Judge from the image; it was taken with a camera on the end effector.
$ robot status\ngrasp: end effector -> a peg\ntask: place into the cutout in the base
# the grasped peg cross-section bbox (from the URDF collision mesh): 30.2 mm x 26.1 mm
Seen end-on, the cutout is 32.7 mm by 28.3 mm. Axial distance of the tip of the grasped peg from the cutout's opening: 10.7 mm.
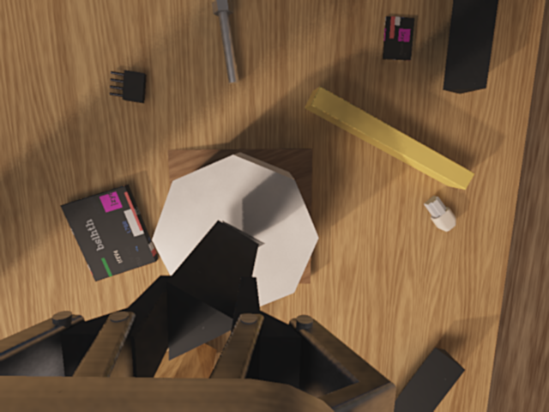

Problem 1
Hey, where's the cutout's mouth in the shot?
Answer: (237, 243)
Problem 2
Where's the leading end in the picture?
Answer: (231, 243)
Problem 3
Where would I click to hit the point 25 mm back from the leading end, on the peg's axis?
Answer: (225, 256)
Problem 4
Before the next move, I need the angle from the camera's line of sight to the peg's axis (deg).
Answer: 19
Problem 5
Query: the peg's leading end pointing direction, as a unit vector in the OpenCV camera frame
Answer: [0.01, -0.18, 0.98]
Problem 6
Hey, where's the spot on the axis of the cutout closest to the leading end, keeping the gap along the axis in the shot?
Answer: (235, 248)
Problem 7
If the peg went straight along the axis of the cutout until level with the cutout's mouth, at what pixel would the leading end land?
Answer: (233, 238)
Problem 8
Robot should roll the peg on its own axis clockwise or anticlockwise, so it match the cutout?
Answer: anticlockwise
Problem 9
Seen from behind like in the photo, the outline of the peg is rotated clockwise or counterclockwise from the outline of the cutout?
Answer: clockwise
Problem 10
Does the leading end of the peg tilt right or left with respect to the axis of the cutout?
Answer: right
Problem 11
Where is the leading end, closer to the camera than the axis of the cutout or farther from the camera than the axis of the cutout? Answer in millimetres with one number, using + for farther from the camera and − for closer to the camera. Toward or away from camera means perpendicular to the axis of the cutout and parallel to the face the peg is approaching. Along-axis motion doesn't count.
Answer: -2.9
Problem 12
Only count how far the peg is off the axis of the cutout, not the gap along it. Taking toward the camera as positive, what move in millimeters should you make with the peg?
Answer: -2.9 mm
